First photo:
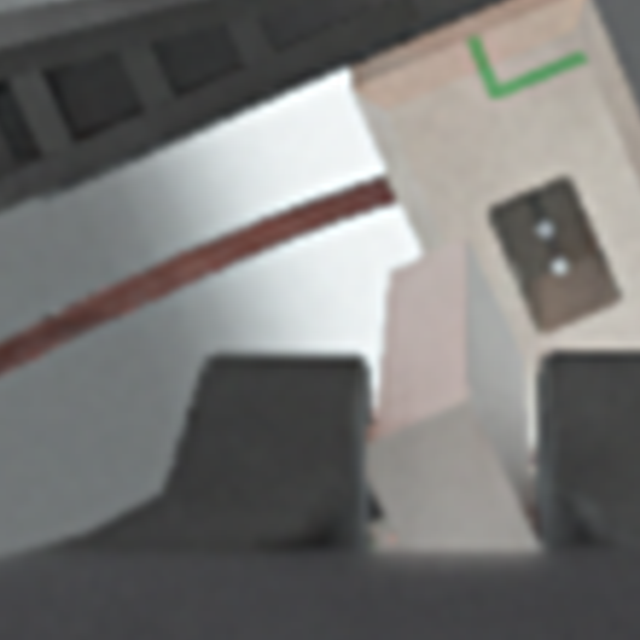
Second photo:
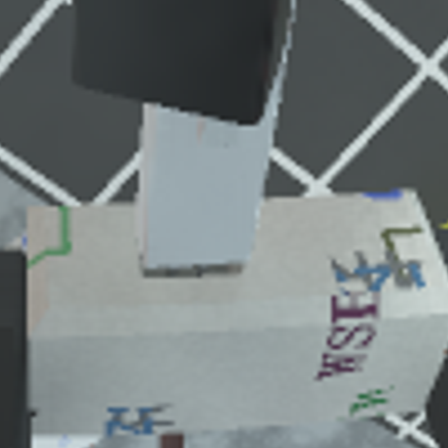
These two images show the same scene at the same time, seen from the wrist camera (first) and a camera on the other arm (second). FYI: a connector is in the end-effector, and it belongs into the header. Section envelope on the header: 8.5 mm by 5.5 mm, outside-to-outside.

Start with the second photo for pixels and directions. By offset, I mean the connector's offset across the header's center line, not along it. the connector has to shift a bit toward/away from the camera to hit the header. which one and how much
away, 6.3 mm
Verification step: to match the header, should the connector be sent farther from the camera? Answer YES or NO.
YES
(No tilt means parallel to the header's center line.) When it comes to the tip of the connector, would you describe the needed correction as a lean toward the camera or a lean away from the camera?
Toward
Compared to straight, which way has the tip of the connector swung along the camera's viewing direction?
Away from the camera
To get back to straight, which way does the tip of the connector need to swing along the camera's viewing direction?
Toward the camera
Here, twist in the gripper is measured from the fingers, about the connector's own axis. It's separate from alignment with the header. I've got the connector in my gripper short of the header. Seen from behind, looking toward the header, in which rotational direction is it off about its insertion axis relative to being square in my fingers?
Counter-clockwise
